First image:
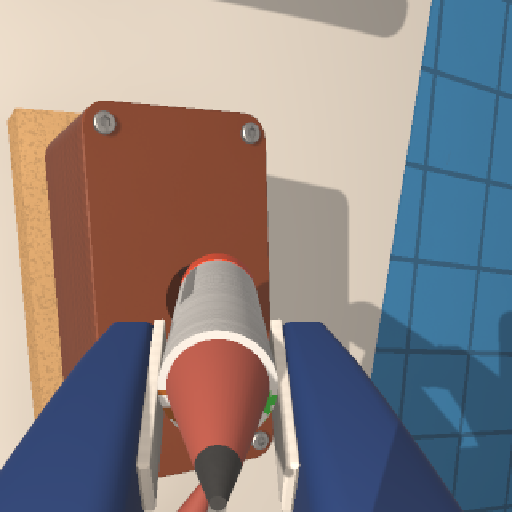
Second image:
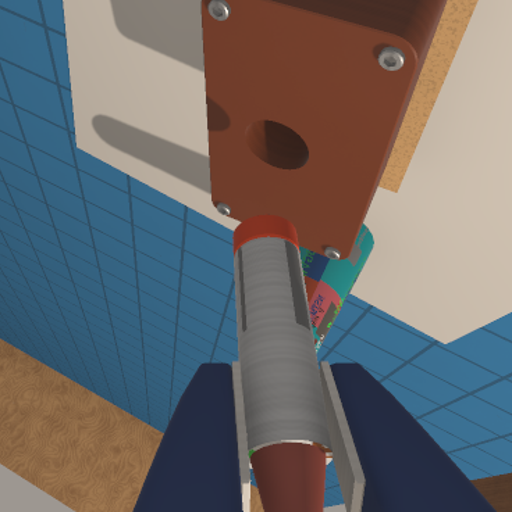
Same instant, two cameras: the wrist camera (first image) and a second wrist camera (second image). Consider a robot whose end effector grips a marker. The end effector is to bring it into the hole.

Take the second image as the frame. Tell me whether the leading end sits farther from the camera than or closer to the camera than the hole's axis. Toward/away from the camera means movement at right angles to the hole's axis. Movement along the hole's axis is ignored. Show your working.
The second image: leading end at (264, 233), hole at (276, 145)
The first image: leading end at (217, 289), hole at (200, 299)
Let g be the gap along the axis, d the offset away from the second image's camera, and s the offset to the right in the second image
s ≈ 8.6 mm
In the second image it looks 22.0 mm out along the axis: 0.8 g + 0.6 d - 0.02 s = 22.0
In the first image it looks -2.6 mm across the axis (down is positive): -0.99 d - 0.1 s = -2.6
Solving: g = 26.4 mm, d = 1.8 mm
Answer: farther
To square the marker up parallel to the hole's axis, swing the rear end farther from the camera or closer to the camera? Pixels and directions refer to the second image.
farther
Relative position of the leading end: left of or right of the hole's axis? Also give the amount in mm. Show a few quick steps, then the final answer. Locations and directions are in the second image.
Leading end at (264, 233), hole at (276, 145)
Gap along the axis ≈ 26.5 mm
Pushed straight in, it lands at (301, 162)
Its miss has a component of 30.0 px right
Scale that way ≈ 3.48 px/mm
Offset = 30.0 / 3.48 = 8.6 mm
Answer: right, 8.6 mm
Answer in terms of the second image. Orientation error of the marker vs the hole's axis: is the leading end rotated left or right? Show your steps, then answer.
Leading end at (264, 233)
50 mm back along its center line: (284, 420)
If it were straight, that would be at (172, 410)
The difference has a component of 97.1 px right
At about 4.87 px/mm, that's 97.1 / 4.87 = 19.9 mm
Its rear end leans asin(19.9 / 50) = 23° that way, so its leading end points left
Answer: left
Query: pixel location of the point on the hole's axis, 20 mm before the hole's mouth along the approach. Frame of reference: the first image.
(235, 302)
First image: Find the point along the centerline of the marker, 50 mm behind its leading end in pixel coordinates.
(217, 369)
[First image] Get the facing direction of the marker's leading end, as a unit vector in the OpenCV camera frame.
[0.00, -0.36, 0.93]
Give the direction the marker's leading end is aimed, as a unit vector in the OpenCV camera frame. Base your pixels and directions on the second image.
[0.00, -0.67, 0.74]
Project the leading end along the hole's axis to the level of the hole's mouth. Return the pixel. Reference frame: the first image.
(172, 288)
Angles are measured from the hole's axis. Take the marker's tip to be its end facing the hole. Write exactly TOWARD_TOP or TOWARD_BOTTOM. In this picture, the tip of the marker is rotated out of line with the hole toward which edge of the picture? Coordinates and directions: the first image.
TOWARD_TOP
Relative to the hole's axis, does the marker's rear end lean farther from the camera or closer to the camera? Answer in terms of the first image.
closer
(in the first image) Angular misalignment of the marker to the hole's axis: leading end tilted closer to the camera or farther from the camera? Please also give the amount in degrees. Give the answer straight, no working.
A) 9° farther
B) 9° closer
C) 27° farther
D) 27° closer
C
